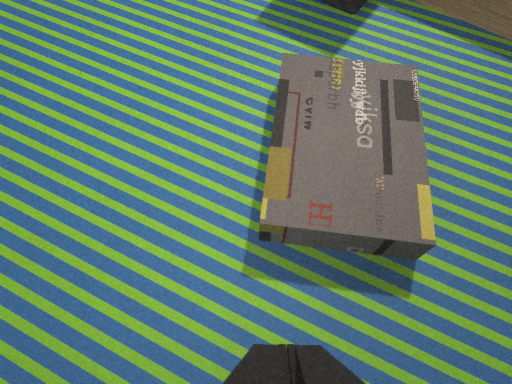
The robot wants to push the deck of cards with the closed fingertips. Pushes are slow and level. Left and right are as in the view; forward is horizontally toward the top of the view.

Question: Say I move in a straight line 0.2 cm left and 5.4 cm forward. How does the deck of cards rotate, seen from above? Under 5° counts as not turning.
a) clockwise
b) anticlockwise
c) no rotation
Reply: a
